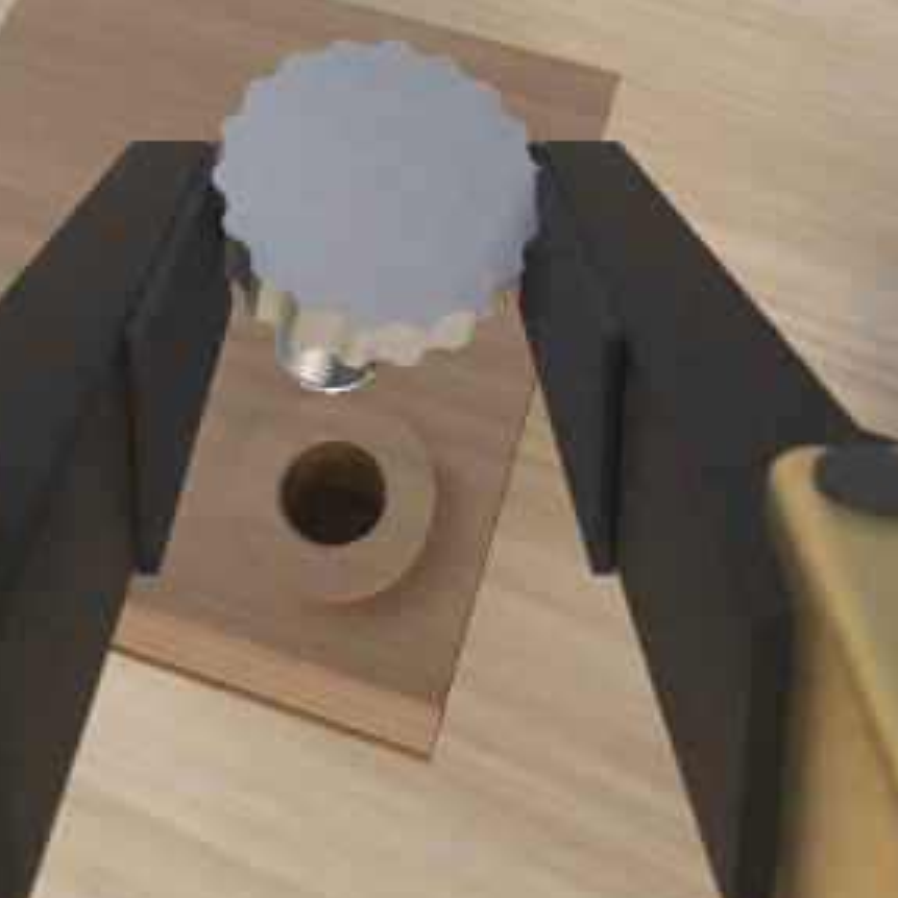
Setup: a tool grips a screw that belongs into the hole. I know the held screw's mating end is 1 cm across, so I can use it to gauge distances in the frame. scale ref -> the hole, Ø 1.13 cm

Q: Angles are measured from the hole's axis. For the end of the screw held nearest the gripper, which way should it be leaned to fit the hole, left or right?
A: left

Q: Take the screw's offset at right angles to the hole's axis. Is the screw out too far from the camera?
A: Yes

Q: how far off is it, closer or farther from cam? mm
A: farther, 5.6 mm

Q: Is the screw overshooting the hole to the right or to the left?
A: right

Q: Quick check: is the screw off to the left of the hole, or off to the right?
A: It's off to the right.

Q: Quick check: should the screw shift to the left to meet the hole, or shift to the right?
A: It should shift to the left.
